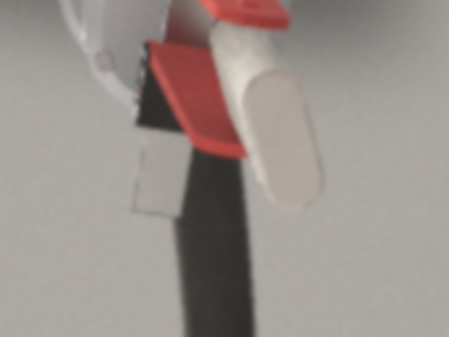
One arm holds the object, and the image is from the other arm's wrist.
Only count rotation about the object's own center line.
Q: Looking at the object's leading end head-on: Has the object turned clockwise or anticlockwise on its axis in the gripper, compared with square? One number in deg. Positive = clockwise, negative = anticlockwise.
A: -26

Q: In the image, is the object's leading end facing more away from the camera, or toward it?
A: Toward

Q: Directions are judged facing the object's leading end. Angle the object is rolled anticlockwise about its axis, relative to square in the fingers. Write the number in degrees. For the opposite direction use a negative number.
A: +26

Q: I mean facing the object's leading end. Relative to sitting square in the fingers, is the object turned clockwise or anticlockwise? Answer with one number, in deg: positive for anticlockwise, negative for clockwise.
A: +26

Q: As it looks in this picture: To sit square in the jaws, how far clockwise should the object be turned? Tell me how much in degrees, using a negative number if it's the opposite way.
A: +26
